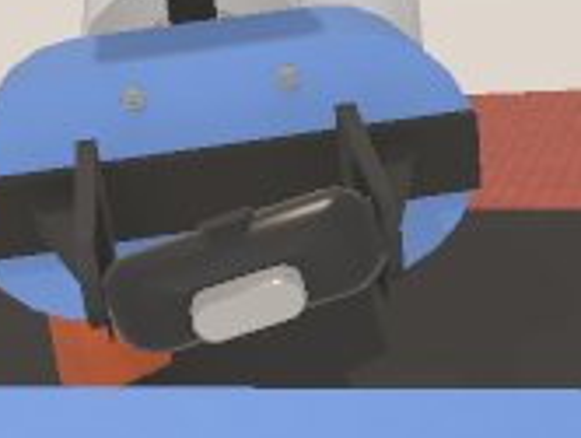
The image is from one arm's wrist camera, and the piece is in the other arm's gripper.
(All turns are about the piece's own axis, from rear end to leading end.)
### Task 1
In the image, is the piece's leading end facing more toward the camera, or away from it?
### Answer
toward

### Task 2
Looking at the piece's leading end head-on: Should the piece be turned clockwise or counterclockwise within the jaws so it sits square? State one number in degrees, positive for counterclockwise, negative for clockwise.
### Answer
-11
